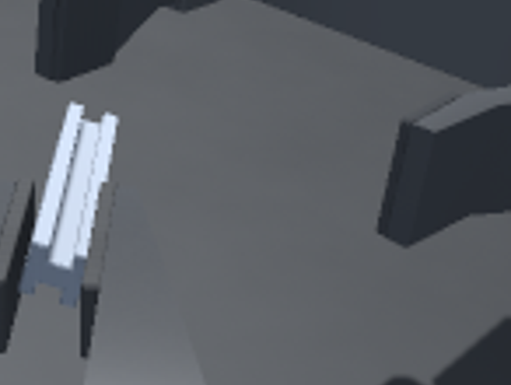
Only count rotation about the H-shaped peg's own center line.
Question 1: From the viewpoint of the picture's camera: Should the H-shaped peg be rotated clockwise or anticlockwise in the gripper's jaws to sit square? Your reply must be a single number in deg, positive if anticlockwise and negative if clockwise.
15
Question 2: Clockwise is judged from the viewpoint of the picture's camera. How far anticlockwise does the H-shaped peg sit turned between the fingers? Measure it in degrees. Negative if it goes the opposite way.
-15
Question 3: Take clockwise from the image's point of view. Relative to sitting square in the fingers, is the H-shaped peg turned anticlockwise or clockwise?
clockwise
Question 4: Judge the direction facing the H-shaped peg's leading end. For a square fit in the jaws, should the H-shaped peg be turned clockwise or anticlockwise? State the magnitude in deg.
clockwise, 15°
